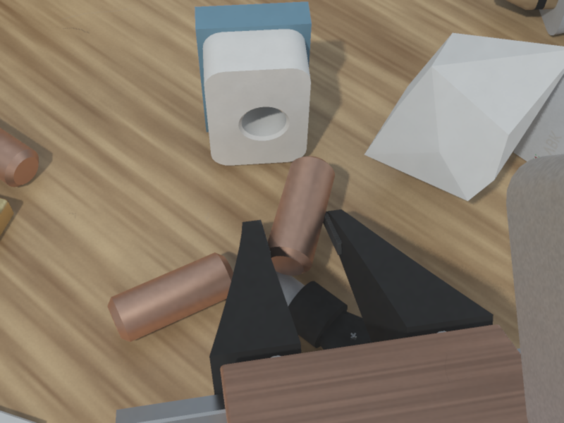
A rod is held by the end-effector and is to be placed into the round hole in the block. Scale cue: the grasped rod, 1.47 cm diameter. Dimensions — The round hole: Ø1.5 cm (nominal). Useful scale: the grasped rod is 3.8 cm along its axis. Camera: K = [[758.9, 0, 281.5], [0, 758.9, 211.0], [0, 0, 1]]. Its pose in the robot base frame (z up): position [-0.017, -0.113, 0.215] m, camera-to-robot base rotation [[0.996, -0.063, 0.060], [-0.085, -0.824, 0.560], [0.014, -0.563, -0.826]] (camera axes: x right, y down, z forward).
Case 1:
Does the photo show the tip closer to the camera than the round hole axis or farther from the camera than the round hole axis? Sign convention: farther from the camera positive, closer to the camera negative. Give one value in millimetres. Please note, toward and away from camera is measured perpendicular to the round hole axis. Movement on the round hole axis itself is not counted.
+4.3
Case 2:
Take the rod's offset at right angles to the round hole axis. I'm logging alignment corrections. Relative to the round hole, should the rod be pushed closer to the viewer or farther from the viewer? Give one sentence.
It should be pushed closer to the viewer.
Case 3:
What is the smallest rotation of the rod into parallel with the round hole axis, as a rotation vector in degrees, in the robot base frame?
[0, 0, 19]
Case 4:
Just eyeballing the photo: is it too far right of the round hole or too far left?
It's too far right.
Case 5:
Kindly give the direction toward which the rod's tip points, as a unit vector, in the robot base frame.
[0.32, 0.95, 0.00]
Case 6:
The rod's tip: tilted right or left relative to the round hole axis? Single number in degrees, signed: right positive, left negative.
+19
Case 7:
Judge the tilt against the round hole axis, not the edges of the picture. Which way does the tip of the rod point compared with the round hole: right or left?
Right
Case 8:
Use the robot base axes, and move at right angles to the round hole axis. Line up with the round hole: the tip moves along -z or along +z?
+z
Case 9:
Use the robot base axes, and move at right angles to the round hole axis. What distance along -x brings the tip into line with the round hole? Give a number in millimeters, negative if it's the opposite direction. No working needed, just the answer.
+15.0
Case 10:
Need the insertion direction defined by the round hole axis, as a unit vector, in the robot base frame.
[0.00, 1.00, 0.00]
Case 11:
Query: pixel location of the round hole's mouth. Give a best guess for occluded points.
(264, 124)
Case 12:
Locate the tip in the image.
(313, 166)
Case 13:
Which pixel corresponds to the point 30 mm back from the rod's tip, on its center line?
(292, 243)
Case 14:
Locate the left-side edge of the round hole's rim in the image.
(241, 126)
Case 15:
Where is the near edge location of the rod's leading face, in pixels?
(313, 156)
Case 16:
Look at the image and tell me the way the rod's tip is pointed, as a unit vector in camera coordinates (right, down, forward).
[0.24, -0.80, 0.55]
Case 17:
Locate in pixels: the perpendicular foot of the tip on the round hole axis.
(267, 164)
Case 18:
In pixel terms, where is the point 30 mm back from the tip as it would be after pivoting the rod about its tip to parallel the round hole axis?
(324, 245)
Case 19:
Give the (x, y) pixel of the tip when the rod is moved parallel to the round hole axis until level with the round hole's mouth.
(308, 127)
